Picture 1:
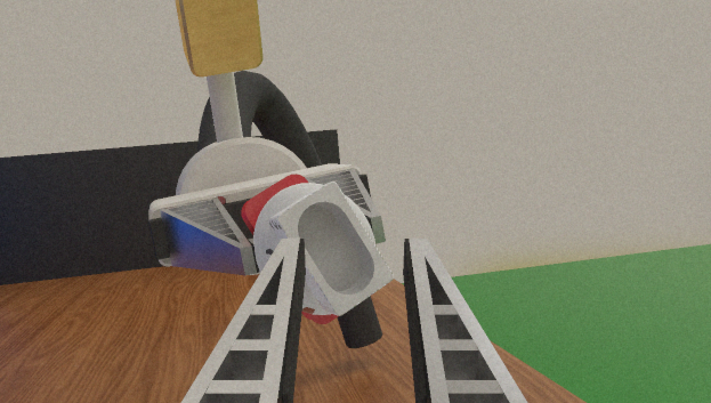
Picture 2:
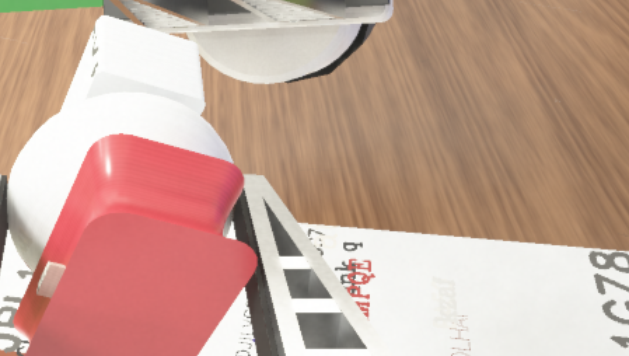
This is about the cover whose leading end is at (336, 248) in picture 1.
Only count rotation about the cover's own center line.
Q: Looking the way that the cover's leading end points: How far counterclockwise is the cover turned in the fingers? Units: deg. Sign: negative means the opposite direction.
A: -20
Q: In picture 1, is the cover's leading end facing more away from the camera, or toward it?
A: Toward
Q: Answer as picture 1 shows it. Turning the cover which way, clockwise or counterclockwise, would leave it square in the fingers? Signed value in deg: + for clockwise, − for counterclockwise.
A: 20
